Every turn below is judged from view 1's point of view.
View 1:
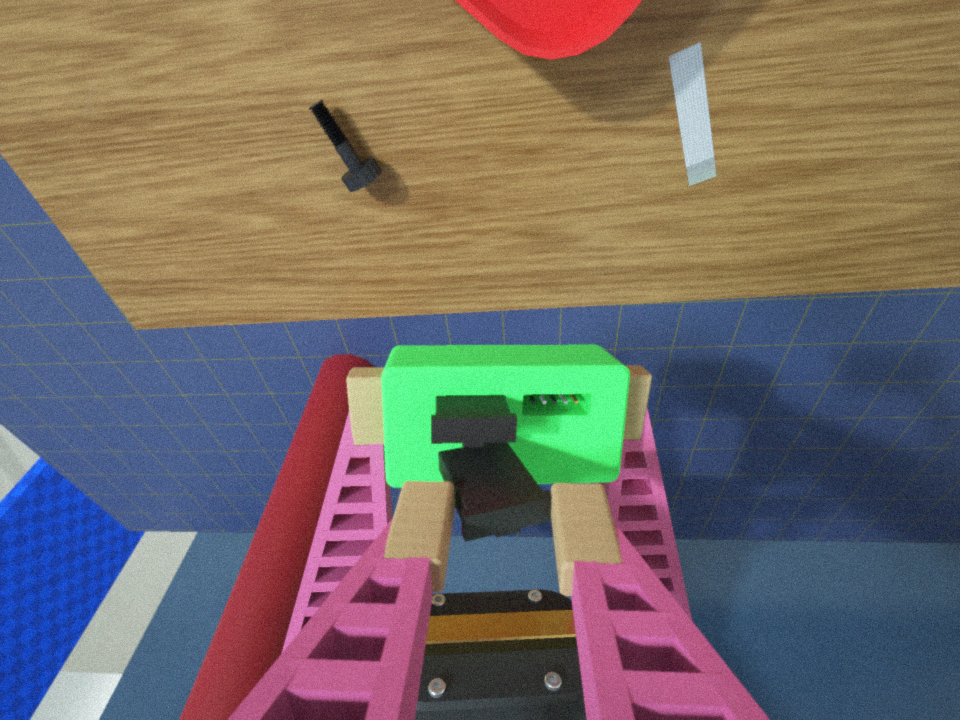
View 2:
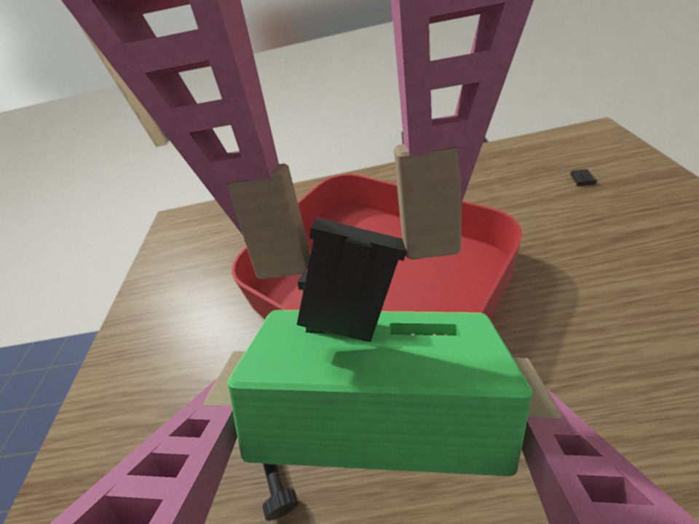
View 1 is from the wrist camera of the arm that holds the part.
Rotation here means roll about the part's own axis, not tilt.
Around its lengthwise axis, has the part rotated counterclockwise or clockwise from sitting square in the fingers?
clockwise
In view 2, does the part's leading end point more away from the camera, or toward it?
away
